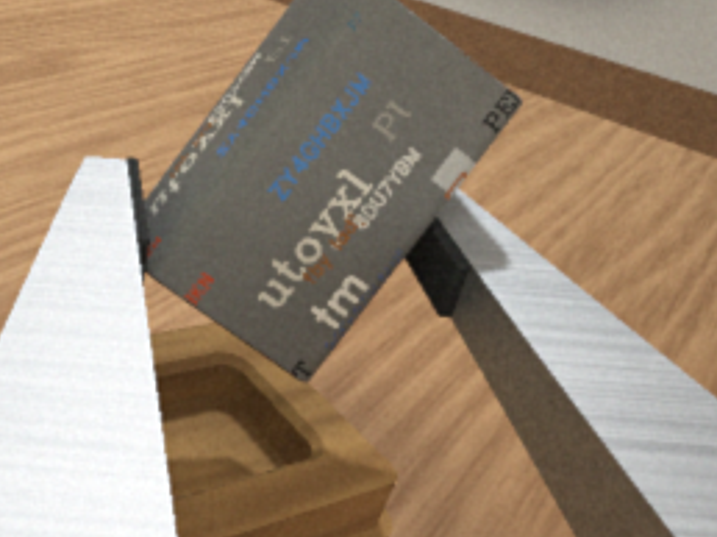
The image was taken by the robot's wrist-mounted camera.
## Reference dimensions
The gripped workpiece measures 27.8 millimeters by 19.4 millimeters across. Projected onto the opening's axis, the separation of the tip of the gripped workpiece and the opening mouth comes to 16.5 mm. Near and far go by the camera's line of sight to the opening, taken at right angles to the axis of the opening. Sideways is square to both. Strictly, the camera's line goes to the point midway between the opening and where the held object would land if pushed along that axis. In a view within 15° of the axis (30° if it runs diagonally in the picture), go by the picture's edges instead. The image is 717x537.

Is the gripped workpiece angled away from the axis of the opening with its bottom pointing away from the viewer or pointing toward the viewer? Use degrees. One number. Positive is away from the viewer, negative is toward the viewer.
-25

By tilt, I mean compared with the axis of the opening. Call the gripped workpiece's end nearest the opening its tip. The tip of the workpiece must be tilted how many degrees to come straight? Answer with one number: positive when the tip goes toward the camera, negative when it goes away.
-25°

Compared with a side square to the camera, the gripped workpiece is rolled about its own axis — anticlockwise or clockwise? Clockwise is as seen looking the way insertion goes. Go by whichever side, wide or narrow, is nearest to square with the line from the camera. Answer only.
Anticlockwise

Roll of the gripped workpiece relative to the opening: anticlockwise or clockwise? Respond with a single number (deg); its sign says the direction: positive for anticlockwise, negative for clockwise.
-28

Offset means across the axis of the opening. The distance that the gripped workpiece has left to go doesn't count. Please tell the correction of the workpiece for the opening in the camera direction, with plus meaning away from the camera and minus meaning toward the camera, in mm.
-2.3 mm

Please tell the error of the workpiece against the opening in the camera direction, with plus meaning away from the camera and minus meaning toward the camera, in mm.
+2.3 mm
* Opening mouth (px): (200, 416)
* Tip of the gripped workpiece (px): (208, 304)
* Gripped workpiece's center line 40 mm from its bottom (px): (384, 72)
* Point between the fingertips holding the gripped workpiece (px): (262, 191)
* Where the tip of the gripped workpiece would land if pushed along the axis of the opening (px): (180, 397)
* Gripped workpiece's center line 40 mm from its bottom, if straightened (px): (289, 34)
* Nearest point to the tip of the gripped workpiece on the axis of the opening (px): (230, 322)
